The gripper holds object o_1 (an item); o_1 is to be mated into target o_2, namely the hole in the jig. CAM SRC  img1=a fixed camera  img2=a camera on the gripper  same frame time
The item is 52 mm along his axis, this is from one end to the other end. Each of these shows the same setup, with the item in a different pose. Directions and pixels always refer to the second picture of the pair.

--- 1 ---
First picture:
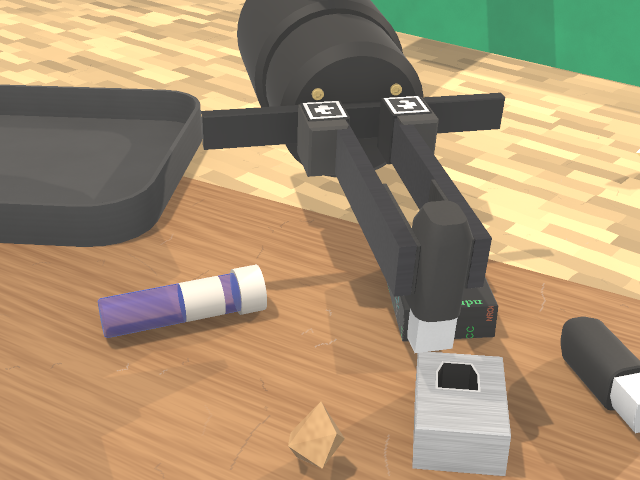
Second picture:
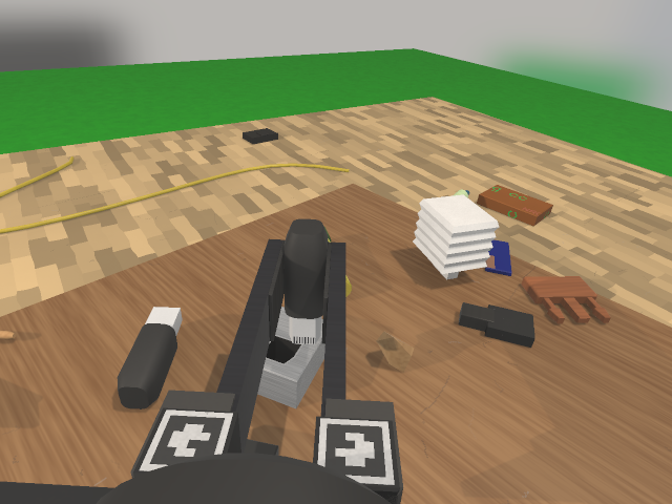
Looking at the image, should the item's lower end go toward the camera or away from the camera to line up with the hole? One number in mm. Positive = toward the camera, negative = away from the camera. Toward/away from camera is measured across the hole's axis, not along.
-5

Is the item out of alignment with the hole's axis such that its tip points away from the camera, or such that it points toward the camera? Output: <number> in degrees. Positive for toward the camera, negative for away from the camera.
4.7
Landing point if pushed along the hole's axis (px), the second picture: [304, 358]

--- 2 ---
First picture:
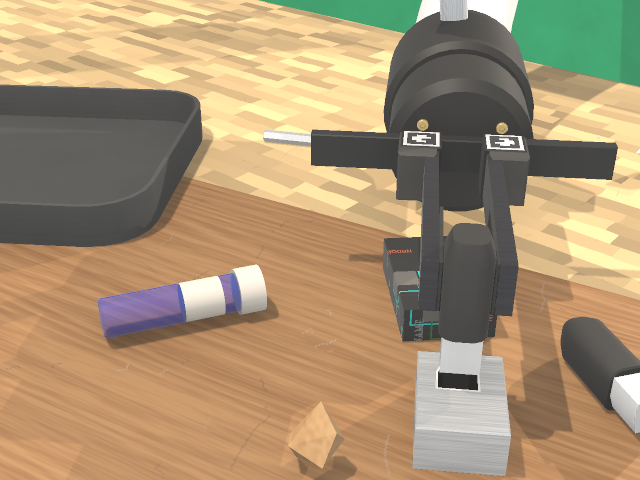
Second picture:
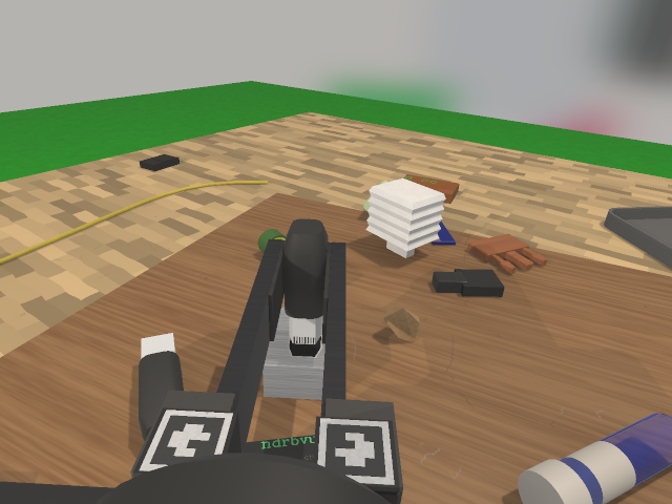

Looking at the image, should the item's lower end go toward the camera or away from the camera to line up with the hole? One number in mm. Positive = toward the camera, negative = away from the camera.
0

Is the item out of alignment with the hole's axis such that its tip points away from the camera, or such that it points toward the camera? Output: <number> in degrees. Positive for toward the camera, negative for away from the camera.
0.0
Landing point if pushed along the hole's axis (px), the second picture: [304, 345]

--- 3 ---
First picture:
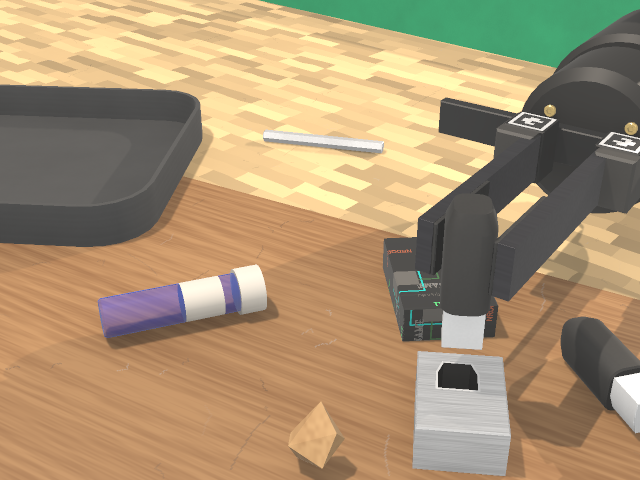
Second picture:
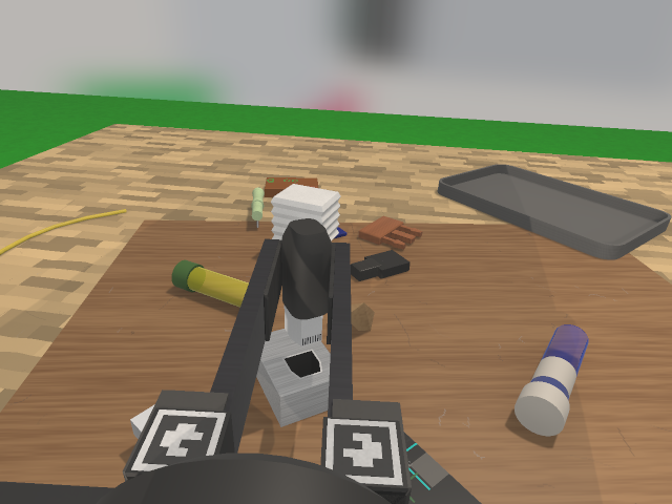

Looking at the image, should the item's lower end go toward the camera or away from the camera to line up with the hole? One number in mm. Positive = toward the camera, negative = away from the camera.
0

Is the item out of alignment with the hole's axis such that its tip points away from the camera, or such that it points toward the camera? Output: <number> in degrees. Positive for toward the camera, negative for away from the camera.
0.3
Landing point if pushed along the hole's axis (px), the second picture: [304, 364]
